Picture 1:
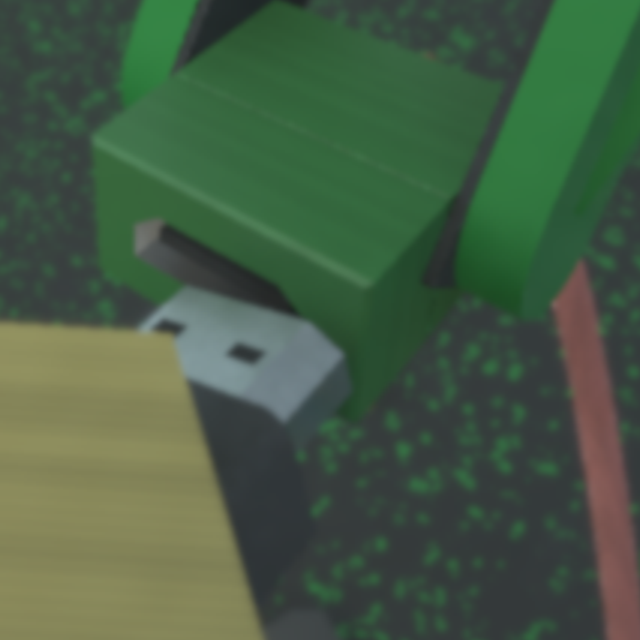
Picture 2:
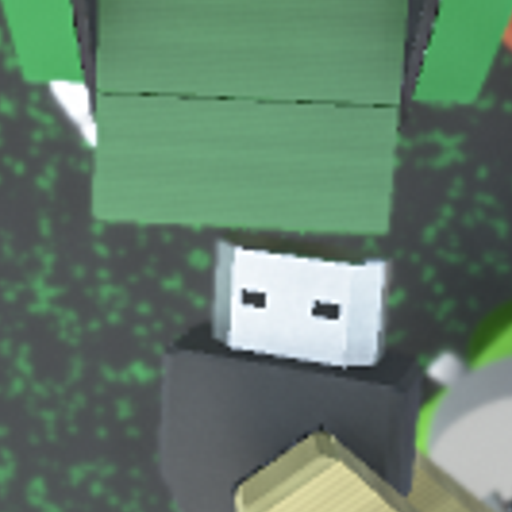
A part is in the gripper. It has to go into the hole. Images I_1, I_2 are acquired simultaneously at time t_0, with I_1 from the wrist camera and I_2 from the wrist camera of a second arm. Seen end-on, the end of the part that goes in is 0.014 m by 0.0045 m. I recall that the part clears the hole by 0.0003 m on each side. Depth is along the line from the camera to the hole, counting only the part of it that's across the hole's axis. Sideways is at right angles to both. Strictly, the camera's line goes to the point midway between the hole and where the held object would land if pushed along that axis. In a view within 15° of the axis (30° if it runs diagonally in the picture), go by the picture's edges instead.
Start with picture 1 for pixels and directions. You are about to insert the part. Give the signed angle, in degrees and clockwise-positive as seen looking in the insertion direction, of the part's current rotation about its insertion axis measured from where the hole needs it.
-18°
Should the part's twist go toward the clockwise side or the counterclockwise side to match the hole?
clockwise
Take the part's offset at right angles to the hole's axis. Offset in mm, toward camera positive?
3 mm
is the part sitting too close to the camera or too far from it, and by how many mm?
too close to the camera, 3 mm
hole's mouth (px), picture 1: (215, 277)
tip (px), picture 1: (254, 329)
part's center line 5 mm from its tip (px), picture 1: (207, 376)
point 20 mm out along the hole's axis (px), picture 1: (11, 468)
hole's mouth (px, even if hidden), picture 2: (239, 208)
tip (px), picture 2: (301, 247)
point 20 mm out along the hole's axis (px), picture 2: (226, 435)
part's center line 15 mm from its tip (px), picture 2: (288, 418)
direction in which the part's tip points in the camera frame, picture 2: [0.03, -0.96, -0.28]
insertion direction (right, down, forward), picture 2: [0.03, -0.96, -0.28]
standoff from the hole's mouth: 3 mm
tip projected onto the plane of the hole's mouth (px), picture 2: (303, 214)
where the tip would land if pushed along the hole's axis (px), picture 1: (278, 304)
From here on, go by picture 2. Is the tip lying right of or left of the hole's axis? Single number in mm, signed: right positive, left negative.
5
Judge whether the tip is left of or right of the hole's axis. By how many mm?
right, 5 mm
